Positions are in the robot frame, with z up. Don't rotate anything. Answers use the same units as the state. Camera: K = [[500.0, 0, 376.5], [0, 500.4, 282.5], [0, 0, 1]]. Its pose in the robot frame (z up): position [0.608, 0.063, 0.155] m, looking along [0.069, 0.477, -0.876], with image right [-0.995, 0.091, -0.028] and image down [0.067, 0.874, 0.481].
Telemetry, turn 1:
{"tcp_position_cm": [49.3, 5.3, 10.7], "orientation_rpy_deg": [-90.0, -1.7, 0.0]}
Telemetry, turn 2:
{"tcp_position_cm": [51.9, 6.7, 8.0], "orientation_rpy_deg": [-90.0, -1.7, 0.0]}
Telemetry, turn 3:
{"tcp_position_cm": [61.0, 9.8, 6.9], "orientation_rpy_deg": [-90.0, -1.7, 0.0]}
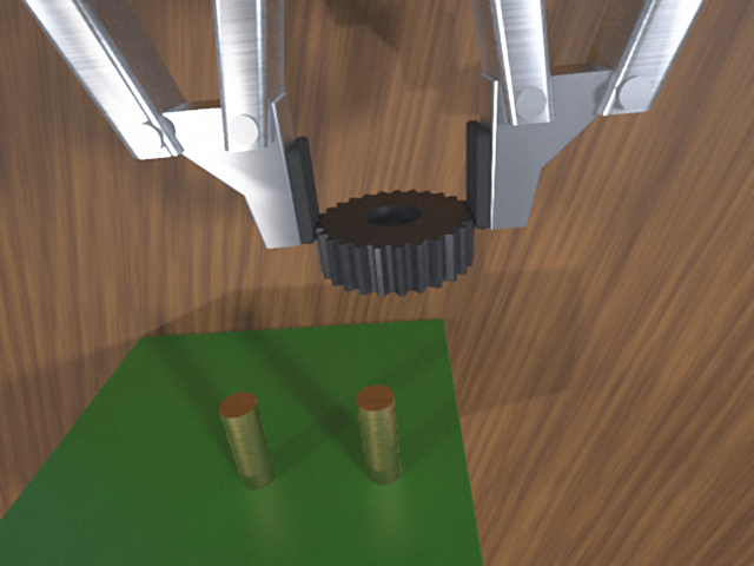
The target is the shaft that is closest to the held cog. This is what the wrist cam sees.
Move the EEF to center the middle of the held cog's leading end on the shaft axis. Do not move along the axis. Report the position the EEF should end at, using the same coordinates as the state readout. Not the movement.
[61.7, 9.8, 6.7]
